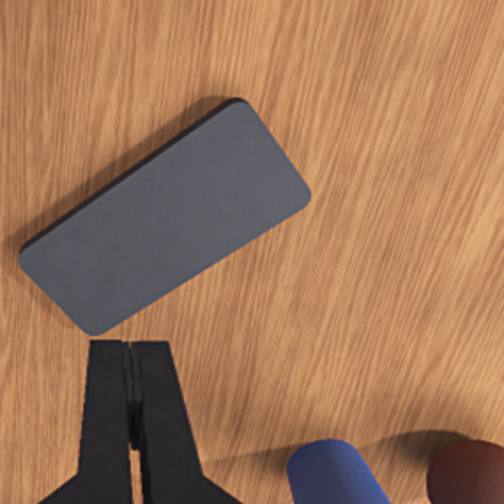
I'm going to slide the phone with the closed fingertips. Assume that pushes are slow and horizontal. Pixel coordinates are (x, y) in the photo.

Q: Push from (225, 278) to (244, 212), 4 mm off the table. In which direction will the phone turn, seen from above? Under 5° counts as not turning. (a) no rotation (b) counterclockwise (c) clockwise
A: b
